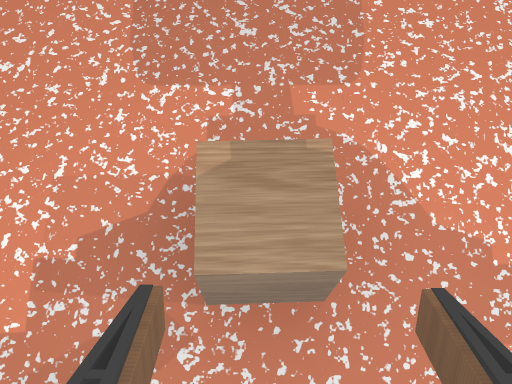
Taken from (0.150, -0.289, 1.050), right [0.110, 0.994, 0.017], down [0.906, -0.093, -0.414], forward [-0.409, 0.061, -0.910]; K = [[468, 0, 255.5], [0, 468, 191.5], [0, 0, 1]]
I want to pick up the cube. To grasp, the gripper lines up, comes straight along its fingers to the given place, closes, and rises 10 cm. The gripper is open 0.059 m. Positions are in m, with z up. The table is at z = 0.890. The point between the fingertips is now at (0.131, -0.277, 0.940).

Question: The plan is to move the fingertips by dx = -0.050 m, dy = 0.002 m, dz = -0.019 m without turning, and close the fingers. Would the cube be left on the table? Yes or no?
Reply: No

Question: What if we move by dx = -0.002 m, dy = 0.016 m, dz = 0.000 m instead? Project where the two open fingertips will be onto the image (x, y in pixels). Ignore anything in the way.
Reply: (234, 292) and (483, 295)

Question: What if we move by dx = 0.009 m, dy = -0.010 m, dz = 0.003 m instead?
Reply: (116, 353) and (389, 355)

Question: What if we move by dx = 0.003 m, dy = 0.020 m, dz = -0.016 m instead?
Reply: (252, 323) and (474, 325)

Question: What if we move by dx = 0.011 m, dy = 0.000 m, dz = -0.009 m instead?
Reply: (172, 362) and (417, 364)

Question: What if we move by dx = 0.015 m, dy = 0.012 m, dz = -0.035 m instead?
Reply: (227, 376) and (431, 378)

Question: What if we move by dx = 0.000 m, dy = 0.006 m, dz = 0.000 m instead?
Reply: (190, 304) and (442, 307)

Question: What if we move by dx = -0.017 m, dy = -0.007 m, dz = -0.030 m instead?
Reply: (154, 273) and (348, 275)
